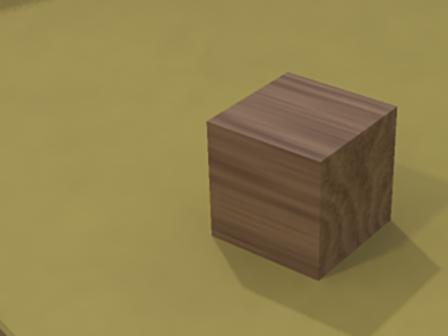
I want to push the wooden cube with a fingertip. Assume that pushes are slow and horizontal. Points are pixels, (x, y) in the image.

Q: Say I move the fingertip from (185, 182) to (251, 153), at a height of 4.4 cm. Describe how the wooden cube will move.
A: It slides, and turns clockwise by about 20° (seen from above).
